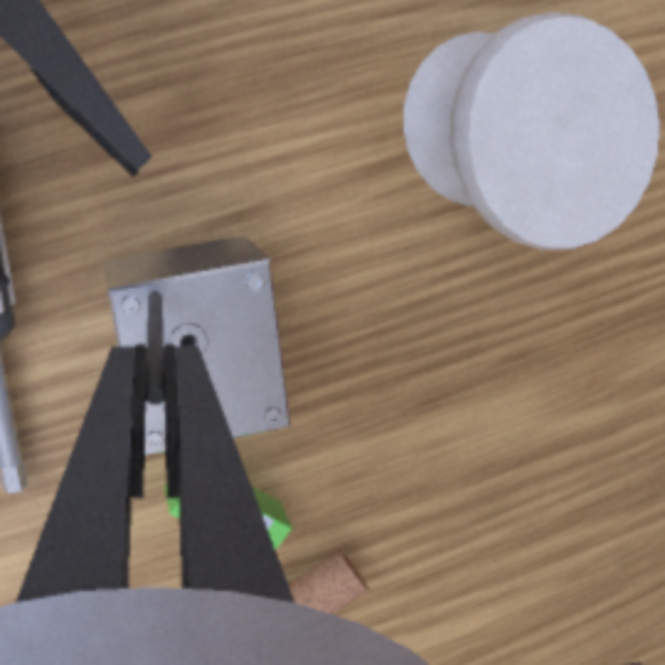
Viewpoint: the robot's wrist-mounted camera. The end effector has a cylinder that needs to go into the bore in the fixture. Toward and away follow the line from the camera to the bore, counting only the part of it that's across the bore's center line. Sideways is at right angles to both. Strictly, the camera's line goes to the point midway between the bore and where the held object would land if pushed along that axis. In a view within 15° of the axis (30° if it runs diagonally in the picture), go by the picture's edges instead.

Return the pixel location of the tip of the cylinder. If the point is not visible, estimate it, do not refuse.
[155, 297]
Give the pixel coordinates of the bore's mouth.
[188, 343]
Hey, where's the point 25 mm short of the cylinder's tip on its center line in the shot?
[155, 329]
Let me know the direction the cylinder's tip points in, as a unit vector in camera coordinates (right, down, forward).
[0.00, -0.31, 0.95]
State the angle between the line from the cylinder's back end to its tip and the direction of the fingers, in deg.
0°
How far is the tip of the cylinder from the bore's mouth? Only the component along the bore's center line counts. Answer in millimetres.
0 mm
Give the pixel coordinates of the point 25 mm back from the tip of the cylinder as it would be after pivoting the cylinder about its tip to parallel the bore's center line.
[164, 322]
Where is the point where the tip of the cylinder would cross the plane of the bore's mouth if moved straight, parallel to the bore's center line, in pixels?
[155, 297]
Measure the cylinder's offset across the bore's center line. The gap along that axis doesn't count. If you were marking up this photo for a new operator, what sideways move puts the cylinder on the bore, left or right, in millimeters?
Right, 4 mm
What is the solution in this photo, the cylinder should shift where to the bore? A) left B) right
B
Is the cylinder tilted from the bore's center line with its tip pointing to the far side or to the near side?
Near side
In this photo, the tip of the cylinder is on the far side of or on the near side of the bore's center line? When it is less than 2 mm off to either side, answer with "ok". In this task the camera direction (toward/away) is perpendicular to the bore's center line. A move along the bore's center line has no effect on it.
Near side
